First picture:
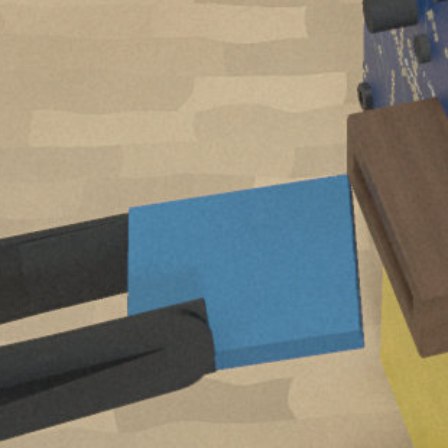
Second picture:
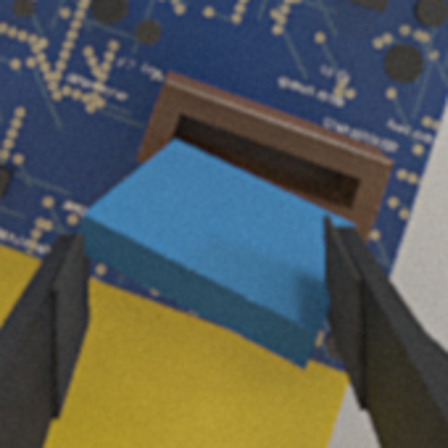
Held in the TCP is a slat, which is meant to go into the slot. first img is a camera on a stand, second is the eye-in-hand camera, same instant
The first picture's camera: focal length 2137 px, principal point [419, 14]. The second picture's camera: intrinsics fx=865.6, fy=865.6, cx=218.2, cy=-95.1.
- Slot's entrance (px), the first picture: [382, 233]
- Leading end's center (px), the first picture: [356, 258]
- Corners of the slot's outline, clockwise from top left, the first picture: [353, 151], [413, 297], [412, 320], [353, 174]
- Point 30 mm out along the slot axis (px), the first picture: [207, 271]
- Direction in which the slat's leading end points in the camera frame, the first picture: [0.99, -0.16, -0.04]
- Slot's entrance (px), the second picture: [265, 161]
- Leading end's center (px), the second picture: [257, 194]
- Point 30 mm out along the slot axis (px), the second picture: [279, 202]
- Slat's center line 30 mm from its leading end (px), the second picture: [209, 262]
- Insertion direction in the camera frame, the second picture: [-0.01, 0.10, 0.99]
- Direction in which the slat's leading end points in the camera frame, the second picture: [0.26, 0.01, 0.96]
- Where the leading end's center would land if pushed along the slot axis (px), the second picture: [255, 188]
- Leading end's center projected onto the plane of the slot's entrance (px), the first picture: [381, 252]

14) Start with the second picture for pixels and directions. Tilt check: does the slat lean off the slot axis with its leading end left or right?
Right

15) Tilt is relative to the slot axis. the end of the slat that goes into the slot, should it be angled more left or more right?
left

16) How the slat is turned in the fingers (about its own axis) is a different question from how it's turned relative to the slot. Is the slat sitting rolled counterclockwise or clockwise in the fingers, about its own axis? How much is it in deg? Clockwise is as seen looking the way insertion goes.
Clockwise, 22°

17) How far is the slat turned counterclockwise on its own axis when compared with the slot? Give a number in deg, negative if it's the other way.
-2

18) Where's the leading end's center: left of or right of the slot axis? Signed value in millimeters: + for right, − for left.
-1.7

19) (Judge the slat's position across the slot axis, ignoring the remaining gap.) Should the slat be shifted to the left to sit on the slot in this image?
No

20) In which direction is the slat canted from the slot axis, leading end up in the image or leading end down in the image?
Up

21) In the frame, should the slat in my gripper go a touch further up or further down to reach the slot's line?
up

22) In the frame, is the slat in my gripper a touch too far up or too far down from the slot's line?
down

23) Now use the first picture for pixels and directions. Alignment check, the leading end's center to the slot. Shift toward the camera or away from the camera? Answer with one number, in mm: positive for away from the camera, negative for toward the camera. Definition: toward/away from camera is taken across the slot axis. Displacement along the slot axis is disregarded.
-3.7

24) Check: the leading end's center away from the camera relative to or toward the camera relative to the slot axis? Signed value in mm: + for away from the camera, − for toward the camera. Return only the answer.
+3.7

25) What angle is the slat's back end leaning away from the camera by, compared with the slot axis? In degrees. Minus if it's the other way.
+16
